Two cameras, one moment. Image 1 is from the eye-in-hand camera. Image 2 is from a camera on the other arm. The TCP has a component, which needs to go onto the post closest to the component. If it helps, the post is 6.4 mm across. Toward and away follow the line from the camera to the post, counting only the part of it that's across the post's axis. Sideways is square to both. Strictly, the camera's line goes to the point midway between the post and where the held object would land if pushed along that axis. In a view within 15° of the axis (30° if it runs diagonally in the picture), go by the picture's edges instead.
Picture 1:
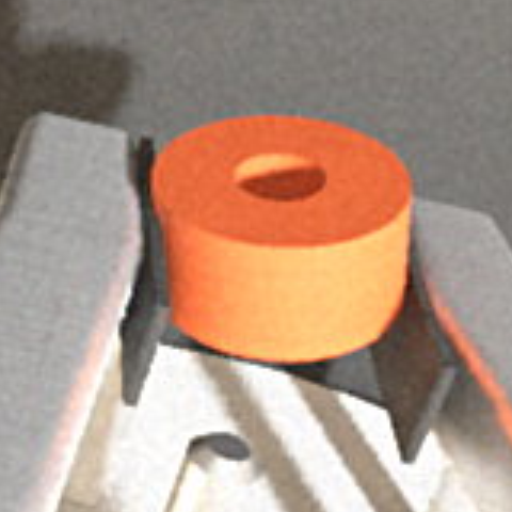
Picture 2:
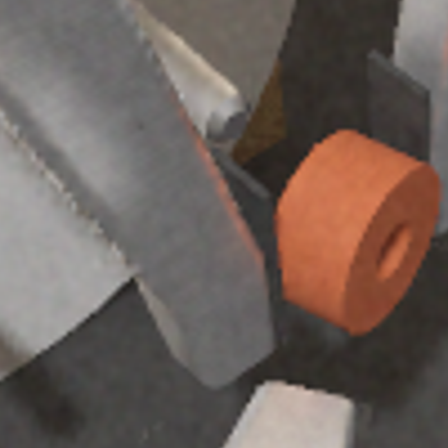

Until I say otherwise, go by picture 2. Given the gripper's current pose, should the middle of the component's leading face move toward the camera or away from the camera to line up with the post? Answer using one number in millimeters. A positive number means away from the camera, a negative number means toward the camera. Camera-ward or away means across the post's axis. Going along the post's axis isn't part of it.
-2.6

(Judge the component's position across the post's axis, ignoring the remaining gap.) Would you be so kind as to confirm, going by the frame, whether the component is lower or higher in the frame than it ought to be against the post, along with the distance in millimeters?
Lower, 1.3 mm

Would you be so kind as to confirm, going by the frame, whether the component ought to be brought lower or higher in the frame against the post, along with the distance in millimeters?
Higher, 1.3 mm

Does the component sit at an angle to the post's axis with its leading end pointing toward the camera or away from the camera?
toward

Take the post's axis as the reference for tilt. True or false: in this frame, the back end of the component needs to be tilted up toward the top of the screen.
False

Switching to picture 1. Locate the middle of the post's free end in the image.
(229, 446)

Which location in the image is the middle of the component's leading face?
(276, 286)

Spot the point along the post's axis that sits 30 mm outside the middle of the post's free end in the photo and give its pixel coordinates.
(348, 131)

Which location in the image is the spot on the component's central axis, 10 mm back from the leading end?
(280, 178)

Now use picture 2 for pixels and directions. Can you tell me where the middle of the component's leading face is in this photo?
(315, 213)

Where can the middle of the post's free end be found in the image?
(235, 125)

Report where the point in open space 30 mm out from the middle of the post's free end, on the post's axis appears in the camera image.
(412, 285)

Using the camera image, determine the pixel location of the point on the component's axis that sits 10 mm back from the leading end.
(392, 250)

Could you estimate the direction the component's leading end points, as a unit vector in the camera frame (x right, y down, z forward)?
[-0.86, -0.42, 0.30]

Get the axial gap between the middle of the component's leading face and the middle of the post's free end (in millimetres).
14.0 mm

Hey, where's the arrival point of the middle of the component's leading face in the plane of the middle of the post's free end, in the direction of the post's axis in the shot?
(237, 142)

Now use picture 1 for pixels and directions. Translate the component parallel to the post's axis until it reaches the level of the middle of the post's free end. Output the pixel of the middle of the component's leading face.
(224, 424)

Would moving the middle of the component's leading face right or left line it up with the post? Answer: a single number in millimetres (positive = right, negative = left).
1.0

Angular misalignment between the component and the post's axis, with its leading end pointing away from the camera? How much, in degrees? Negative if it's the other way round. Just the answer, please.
7

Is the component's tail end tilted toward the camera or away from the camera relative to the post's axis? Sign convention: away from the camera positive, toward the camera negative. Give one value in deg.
-7
